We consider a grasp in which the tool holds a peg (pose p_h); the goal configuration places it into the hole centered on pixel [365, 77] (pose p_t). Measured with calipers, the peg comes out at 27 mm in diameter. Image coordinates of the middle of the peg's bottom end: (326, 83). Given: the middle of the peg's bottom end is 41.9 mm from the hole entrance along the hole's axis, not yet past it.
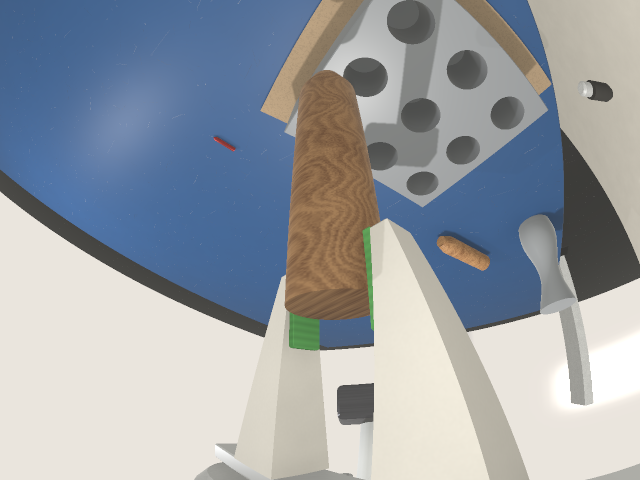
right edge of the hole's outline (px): (387, 80)
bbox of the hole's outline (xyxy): [343, 57, 387, 96]
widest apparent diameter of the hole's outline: 45 px
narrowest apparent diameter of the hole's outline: 39 px
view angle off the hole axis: 21.5°
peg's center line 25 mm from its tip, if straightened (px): (321, 104)
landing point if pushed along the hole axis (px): (332, 60)
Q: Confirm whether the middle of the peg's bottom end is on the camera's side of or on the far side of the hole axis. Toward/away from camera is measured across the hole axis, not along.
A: camera's side
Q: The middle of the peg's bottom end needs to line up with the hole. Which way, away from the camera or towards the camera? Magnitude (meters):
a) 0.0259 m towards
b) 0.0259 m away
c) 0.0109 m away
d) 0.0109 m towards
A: c
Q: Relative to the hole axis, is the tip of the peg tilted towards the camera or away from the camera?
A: towards
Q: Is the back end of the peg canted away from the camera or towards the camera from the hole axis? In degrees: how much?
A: 3.3° away
